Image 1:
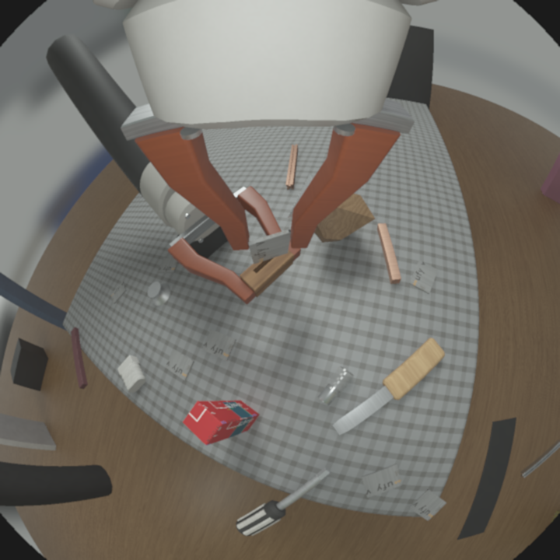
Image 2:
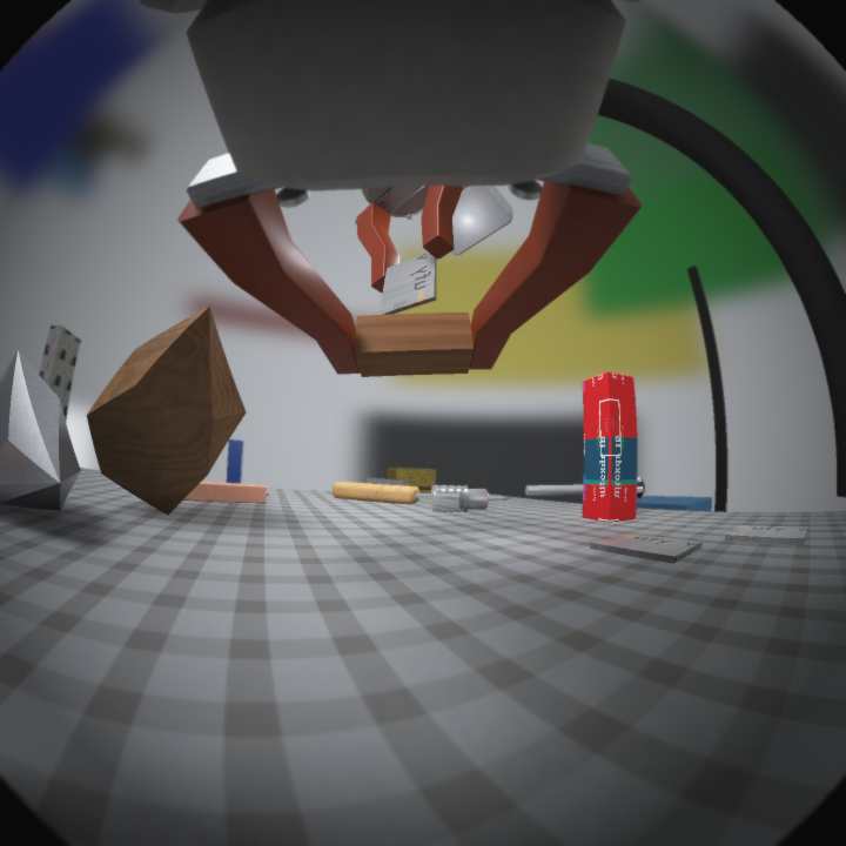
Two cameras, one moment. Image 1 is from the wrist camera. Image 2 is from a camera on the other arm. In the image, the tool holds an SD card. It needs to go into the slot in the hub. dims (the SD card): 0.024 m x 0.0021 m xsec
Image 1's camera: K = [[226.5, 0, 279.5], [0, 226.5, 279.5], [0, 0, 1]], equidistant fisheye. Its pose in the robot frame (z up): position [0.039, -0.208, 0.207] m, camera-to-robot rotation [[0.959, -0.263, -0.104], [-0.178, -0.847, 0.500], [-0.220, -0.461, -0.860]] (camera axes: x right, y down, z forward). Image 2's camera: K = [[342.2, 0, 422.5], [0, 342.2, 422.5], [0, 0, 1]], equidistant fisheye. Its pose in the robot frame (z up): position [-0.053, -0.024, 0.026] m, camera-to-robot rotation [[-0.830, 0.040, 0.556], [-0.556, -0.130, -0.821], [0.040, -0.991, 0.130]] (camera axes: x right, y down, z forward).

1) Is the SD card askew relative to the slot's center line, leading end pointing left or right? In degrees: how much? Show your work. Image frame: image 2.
Leading end at (406, 308)
30 mm back along its center line: (411, 263)
If it were straight, that would be at (406, 258)
The difference has a component of 4.9 px right
At about 2.27 px/mm, that's 4.9 / 2.27 = 2.2 mm
Its tail end leans asin(2.2 / 30) = 4° that way, so its leading end points left
=> 4 degrees left

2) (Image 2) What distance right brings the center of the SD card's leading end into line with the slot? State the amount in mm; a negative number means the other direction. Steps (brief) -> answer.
Leading end at (406, 308), slot at (405, 322)
Gap along the axis ≈ 10.5 mm
Pushed straight in, it lands at (407, 329)
Its miss has a component of 1.3 px right
Scale that way ≈ 2.74 px/mm
Offset = 1.3 / 2.74 = 0.5 mm
=> -0.5

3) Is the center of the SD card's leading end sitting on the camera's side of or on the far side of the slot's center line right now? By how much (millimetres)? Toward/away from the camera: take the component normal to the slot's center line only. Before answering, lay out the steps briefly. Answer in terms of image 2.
Image 2: leading end at (406, 308), slot at (405, 322)
Image 1: leading end at (270, 257), slot at (267, 260)
Let g be the gap along the axis, d the offset away from image 2's camera, and s the offset to the right in image 2
s ≈ 0.5 mm
In image 2 it looks 5.8 mm out along the axis: 0.78 g - 0.62 d = 5.8
In image 1 it looks 2.1 mm across the axis (right is positive): 0.65 d - 0.76 s = 2.1
Solving: g = 10.5 mm, d = 3.8 mm
=> 3.8 mm to the far side

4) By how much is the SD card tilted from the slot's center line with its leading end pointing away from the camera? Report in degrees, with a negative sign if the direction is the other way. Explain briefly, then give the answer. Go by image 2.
Leading end at (406, 308)
30 mm back along its center line: (411, 263)
If it were straight, that would be at (406, 258)
The difference has a component of 4.7 px away from the camera
At about 1.65 px/mm, that's 4.7 / 1.65 = 2.8 mm
Its tail end leans asin(2.8 / 30) = 5° that way, so its leading end points towards the camera
=> -5

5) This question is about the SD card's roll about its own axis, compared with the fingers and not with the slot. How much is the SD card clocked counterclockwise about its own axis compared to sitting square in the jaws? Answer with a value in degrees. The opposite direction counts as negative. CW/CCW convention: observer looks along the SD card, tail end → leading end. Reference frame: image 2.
+17

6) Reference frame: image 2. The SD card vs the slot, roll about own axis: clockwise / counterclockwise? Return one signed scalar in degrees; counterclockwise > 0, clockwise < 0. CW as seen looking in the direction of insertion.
-26
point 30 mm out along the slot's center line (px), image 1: (265, 238)
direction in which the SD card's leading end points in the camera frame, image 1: [-0.03, 0.25, 0.97]
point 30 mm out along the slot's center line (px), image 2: (405, 267)
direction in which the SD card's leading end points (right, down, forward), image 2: [-0.03, 0.89, -0.46]
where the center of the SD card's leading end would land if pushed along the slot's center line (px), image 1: (270, 264)

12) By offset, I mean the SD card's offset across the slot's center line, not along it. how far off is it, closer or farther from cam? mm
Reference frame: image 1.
closer, 3.1 mm

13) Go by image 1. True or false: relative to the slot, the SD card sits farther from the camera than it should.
False

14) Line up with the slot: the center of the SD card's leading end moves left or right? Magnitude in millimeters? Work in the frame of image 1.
2.1 mm left

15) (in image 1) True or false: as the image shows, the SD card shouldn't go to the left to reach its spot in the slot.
False
